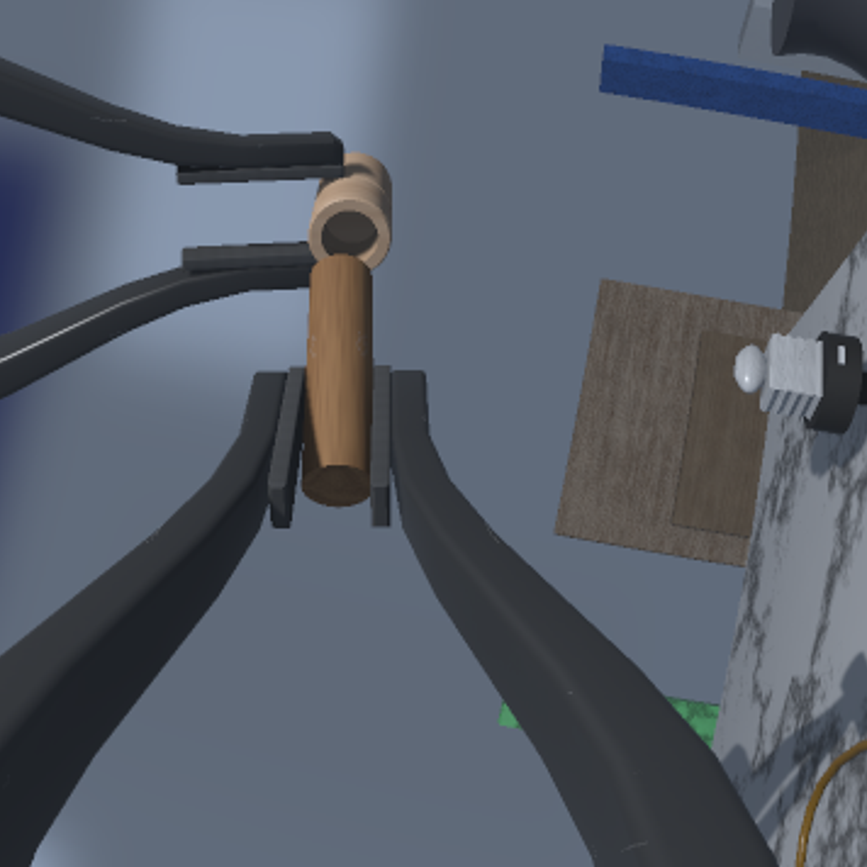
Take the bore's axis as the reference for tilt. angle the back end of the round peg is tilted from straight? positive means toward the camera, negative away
-21°

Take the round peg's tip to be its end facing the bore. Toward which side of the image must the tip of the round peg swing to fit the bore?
Right

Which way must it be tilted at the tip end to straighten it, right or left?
right
